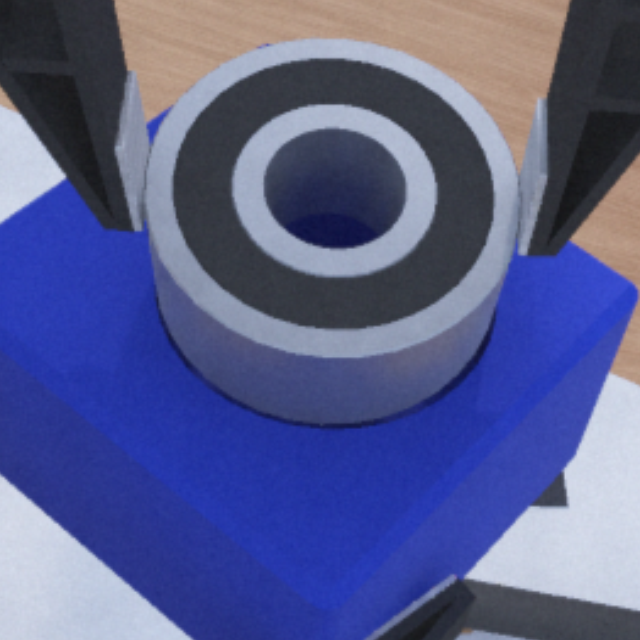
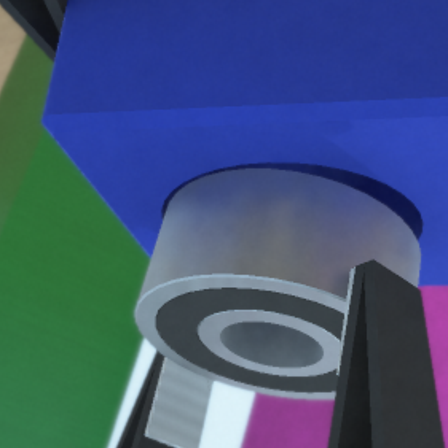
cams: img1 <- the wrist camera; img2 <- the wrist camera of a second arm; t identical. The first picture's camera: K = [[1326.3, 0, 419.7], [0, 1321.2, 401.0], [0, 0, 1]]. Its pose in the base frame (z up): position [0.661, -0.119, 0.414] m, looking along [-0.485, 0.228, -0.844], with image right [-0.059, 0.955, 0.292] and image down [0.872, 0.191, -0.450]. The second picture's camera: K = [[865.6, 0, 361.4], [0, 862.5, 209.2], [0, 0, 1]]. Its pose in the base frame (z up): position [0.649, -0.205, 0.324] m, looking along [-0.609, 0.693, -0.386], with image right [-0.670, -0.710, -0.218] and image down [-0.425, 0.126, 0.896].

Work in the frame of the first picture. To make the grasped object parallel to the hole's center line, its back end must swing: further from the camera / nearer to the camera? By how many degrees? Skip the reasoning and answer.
Further, 9.7°

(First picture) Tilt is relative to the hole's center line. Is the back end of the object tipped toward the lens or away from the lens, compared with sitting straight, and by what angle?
Toward the lens, 9.7°
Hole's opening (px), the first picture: (328, 286)
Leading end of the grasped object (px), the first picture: (328, 268)
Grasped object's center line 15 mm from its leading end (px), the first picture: (334, 204)
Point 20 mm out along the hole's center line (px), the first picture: (338, 179)
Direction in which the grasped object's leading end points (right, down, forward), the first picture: [-0.11, 0.41, 0.91]
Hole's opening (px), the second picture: (293, 226)
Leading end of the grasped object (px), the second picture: (292, 246)
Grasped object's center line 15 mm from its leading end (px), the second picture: (276, 325)
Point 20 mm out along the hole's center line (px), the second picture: (286, 338)
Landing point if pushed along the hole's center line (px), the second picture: (294, 226)
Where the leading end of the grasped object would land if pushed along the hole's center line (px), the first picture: (326, 286)

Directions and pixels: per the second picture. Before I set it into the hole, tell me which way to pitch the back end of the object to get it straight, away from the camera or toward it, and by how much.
Away from the camera by 6.4°

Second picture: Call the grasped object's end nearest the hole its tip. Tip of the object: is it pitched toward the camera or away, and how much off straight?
Away, 6.4°
